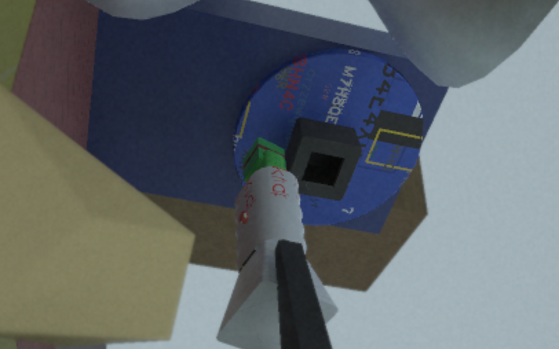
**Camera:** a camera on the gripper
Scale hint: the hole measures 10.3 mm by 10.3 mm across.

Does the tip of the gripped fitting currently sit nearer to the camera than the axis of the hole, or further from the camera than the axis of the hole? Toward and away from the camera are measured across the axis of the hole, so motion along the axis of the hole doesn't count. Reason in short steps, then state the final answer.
Tip at (262, 146), hole at (322, 170)
Gap along the axis ≈ 0.4 mm
Pushed straight in, it lands at (262, 145)
Its miss has a component of 37.6 px nearer to the camera
Scale that way ≈ 2.8 px/mm
Offset = 37.6 / 2.8 = 13.4 mm
Answer: Nearer
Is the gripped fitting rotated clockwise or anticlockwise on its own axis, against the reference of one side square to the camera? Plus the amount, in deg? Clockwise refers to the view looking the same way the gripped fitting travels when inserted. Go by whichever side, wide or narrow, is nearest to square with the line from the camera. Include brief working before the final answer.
Across its tip, its midline runs from (256, 143) to (269, 149)
Square to the camera, that would run from (255, 147) to (270, 145)
So it's rolled about 34° clockwise
Answer: Clockwise, 34°
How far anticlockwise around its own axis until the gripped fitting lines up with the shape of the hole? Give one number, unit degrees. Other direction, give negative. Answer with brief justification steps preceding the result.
Across its tip, its midline runs from (256, 143) to (269, 149)
Matched to the hole, that would run from (255, 144) to (270, 147)
So it's rolled about 15° clockwise
Answer: 15
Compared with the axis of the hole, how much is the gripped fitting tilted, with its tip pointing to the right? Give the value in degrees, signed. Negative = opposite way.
2
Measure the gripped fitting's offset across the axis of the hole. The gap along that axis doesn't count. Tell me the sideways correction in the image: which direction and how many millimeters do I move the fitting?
Right, 16.8 mm
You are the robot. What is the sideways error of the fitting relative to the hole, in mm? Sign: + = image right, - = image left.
-16.8 mm
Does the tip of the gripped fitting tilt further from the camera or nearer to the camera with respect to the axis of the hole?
Nearer
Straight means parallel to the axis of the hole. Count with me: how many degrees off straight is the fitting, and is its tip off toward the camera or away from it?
5 degrees, toward the camera.
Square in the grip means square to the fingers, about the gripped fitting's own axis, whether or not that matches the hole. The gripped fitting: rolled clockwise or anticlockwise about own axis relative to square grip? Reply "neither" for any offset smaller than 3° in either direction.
Clockwise
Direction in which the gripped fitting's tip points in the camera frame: [0.00, -0.75, 0.67]
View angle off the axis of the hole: 32°
